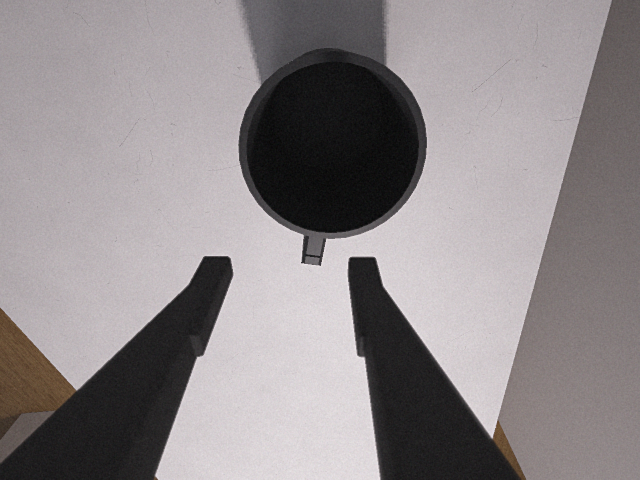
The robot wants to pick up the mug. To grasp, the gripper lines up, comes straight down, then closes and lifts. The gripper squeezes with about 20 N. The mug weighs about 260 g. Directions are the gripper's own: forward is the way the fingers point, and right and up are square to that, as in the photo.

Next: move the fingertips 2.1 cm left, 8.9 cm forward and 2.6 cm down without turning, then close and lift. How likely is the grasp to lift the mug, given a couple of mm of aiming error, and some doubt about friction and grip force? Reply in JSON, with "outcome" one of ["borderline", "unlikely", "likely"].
{"outcome": "unlikely"}

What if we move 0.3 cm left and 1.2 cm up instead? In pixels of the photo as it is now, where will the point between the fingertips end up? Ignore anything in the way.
(278, 236)

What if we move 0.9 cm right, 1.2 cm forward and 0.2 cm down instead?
(315, 252)

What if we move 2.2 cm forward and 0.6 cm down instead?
(295, 247)

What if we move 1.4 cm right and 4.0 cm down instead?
(328, 343)
